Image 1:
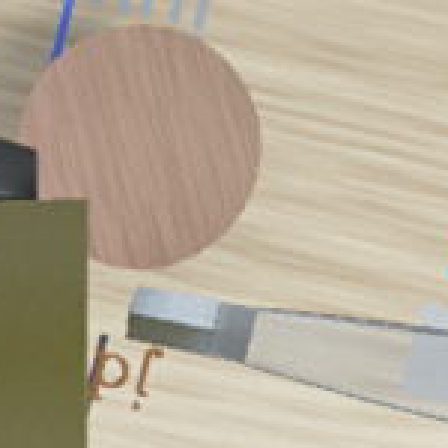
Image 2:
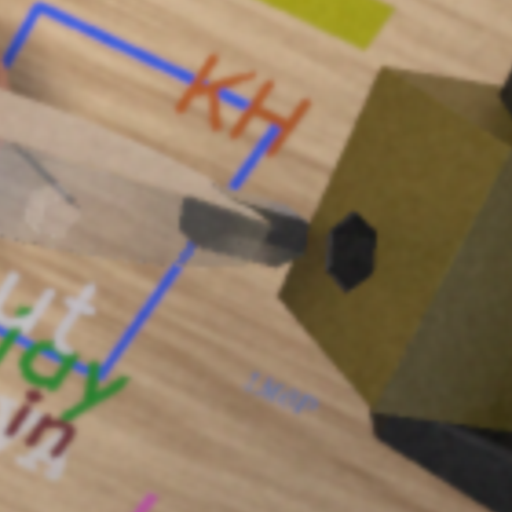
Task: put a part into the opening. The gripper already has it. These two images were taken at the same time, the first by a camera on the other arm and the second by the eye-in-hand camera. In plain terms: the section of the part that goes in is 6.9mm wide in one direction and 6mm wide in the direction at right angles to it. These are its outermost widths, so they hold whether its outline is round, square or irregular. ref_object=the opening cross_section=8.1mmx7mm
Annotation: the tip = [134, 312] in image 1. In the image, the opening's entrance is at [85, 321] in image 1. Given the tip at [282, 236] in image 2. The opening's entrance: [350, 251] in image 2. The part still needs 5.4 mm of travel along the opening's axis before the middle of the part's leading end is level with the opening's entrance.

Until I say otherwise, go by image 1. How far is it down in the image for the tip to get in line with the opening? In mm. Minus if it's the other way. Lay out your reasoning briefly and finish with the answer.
Tip at [134, 312], opening at [85, 321]
Gap along the axis ≈ 5.4 mm
Pushed straight in, it lands at [84, 313]
Its miss has a component of 8.1 px up in the image
Scale that way ≈ 9.22 px/mm
Offset = 8.1 / 9.22 = 0.9 mm
Answer: 0.9
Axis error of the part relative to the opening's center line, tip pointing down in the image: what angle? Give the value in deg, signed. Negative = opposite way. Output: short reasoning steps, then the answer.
Tip at [134, 312]
20 mm back along its center line: [332, 353]
If it were straight, that would be at [329, 311]
The difference has a component of 40.8 px down in the image
At about 9.76 px/mm, that's 40.8 / 9.76 = 4.2 mm
Its back end leans asin(4.2 / 20) = 12° that way, so its tip points up in the image
Answer: -12
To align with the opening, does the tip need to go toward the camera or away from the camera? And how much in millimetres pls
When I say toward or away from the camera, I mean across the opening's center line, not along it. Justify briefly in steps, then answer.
Image 1: tip at [134, 312], opening at [85, 321]
Image 2: tip at [282, 236], opening at [350, 251]
Let g be the gap along the axis, d the offset away from image 1's camera, and s the offset downward in image 1
s ≈ -0.9 mm
In image 1 it looks 5.3 mm out along the axis: 1.0 g - 0.02 d = 5.3
In image 2 it looks 6.4 mm out along the axis: 0.82 g + 0.53 d - 0.23 s = 6.4
Solving: g = 5.4 mm, d = 3.4 mm
Answer: toward, 3.4 mm
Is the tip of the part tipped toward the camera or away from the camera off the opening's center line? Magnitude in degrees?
away, 16 degrees
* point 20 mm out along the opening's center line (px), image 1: [283, 320]
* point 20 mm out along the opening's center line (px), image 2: [167, 224]
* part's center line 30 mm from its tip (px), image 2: [70, 177]
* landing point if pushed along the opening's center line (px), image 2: [330, 244]
